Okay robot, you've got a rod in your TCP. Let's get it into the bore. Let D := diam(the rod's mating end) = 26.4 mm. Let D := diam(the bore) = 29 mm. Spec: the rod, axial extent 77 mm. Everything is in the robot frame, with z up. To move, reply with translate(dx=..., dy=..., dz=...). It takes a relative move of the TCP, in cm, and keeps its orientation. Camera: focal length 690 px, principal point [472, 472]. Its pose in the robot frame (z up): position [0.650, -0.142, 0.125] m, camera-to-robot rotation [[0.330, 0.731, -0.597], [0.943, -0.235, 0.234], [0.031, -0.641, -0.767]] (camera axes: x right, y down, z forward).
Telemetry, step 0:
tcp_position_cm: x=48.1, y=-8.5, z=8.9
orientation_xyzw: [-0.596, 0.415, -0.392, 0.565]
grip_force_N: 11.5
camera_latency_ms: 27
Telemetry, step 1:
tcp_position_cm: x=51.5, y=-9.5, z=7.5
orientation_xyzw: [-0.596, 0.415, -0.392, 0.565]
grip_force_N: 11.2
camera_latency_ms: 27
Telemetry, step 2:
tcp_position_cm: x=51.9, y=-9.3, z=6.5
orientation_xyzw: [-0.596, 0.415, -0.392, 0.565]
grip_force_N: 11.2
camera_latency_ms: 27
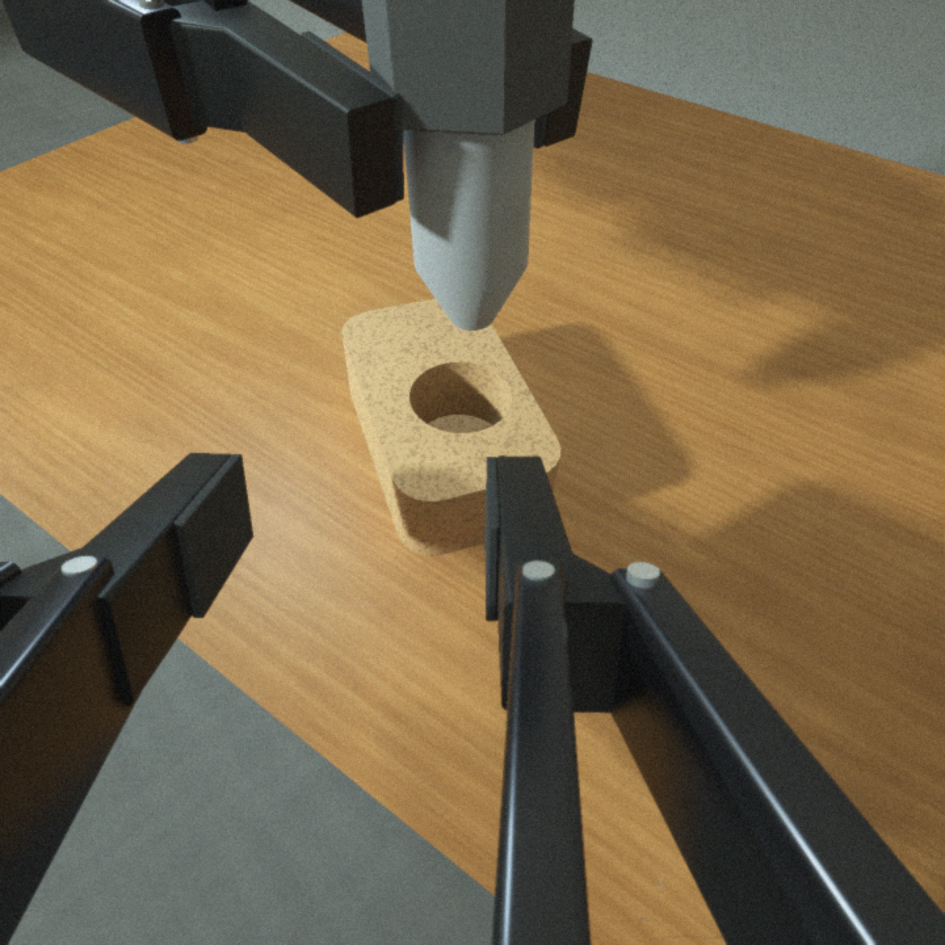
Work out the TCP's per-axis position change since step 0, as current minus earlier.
x=3.8, y=-0.8, z=-2.4

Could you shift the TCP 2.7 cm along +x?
translate(dx=2.7, dy=0.0, dz=0.0)

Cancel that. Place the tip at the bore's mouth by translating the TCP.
translate(dx=-0.4, dy=-0.1, dz=-2.9)
